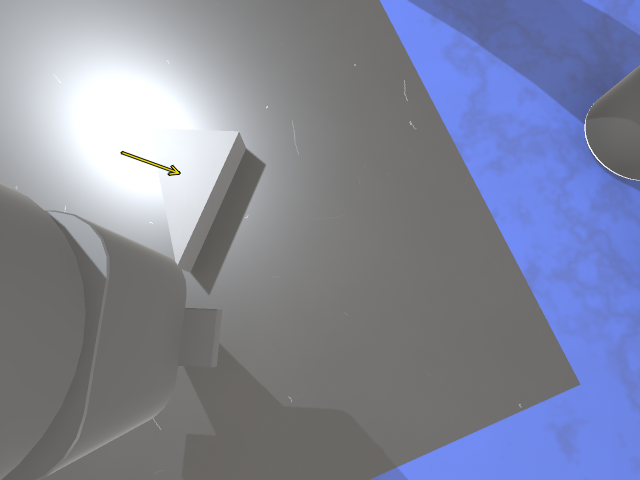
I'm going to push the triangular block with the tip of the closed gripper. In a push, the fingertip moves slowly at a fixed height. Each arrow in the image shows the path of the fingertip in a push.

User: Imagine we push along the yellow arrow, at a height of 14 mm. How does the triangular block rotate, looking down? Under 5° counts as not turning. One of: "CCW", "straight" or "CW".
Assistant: CW
